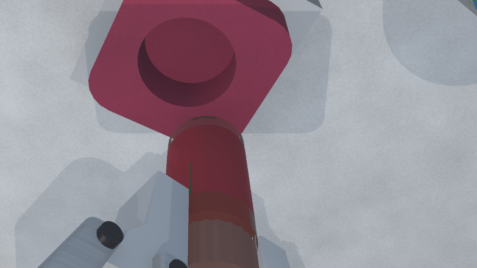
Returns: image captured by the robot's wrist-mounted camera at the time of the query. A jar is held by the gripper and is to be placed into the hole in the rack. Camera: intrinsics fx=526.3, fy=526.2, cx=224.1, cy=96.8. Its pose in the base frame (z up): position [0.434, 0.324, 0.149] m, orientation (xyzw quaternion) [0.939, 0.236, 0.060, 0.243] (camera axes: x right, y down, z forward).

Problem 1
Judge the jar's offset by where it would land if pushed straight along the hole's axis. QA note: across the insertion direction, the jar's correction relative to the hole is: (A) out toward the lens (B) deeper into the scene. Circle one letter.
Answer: A

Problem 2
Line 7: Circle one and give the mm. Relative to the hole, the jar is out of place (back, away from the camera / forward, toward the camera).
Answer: Back, away from the camera, 22.2 mm

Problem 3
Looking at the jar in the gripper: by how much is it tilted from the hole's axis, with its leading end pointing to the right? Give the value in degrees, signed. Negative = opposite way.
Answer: -3

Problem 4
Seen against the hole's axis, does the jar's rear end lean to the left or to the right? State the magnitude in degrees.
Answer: 3° right

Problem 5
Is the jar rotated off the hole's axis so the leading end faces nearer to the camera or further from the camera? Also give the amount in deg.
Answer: 1° nearer

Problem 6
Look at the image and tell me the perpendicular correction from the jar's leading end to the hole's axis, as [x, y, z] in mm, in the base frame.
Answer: [-15.9, 17.6, 0.0]

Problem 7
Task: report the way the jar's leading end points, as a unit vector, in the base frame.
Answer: [-0.06, 0.00, -1.00]

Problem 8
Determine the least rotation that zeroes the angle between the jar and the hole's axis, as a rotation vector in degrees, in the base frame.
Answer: [0, -3, 0]
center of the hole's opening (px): (186, 64)
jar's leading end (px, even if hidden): (206, 144)
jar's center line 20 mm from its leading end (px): (207, 186)
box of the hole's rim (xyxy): [137, 17, 235, 106]
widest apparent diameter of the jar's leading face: 62 px
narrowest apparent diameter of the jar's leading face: 51 px
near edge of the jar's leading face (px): (209, 118)
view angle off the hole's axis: 26°
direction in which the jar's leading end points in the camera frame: [-0.05, -0.50, 0.86]
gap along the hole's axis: 8.8 mm
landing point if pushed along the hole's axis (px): (207, 129)
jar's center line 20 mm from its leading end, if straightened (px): (203, 185)
